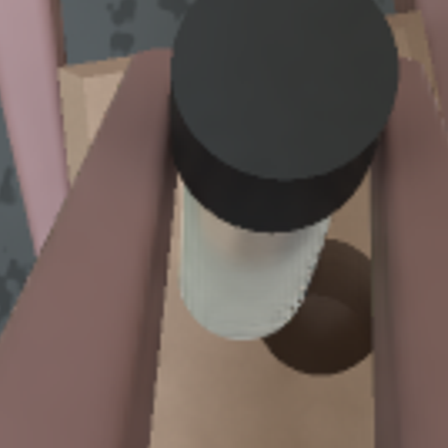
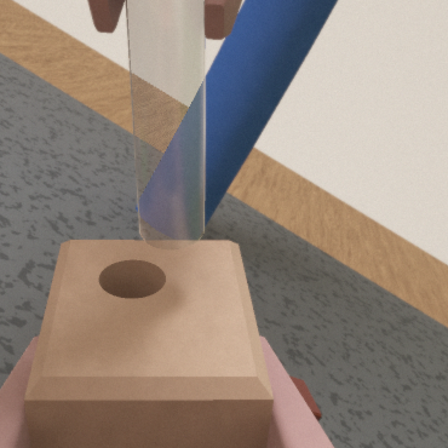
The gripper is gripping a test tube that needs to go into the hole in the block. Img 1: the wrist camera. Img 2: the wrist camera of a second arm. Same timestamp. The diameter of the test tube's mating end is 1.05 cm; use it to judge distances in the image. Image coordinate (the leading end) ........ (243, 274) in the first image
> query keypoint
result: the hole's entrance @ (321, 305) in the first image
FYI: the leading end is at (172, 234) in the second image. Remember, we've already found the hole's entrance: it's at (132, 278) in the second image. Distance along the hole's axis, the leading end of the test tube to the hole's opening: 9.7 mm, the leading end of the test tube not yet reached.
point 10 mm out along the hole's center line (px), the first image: (326, 277)
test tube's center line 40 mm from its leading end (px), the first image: (274, 120)
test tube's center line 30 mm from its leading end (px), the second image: (166, 42)
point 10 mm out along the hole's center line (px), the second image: (131, 227)
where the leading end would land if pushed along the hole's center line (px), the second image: (170, 283)
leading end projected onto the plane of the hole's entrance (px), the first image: (243, 301)

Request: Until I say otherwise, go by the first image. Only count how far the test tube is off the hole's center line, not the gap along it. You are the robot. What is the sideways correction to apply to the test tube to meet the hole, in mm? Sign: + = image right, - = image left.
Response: +7 mm

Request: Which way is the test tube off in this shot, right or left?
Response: It's off to the left.

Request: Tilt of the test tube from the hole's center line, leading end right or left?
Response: left

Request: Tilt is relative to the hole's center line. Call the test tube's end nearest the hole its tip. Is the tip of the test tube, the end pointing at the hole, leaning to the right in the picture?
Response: No

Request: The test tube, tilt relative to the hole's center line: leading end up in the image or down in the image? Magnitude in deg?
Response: up, 0.4°

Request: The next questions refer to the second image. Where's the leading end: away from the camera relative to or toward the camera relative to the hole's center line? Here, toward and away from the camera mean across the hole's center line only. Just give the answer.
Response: toward

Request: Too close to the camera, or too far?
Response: Too close.

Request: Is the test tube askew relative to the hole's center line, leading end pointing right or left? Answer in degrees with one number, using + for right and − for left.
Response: +2.7

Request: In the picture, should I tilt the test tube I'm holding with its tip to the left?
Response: Yes
